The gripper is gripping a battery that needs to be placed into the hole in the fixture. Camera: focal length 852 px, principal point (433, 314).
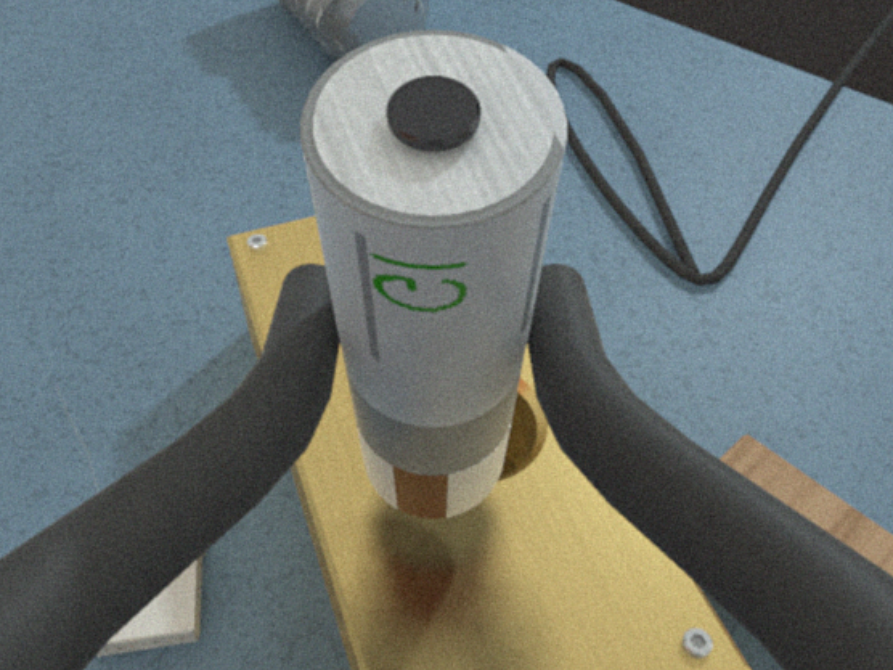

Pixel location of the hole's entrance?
(472, 420)
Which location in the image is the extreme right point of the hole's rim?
(538, 421)
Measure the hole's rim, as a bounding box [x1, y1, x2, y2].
[407, 369, 538, 475]
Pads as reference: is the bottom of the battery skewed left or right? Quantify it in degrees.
0 deg
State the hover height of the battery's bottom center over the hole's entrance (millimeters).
9.8 mm
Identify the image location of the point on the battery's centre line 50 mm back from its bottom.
(433, 262)
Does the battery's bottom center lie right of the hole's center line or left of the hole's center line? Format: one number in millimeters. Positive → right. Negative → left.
-6.1
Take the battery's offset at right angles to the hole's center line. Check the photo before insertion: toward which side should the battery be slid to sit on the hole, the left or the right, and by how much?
The right, 6.1 mm
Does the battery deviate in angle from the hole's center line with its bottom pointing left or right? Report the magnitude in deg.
left, 1 deg
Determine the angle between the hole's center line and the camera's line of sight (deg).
37 deg
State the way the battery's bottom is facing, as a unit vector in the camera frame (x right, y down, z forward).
[0.00, 0.51, 0.86]
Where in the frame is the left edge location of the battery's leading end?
(363, 448)
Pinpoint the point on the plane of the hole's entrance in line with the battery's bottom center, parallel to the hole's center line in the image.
(433, 486)
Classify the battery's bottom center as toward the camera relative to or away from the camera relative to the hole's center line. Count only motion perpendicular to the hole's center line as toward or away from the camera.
toward
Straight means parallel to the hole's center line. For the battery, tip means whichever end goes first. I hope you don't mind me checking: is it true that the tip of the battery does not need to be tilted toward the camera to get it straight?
No
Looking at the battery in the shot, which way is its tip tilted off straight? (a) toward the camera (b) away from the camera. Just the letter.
b
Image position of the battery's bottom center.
(433, 450)
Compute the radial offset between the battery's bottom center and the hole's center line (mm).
14.4 mm
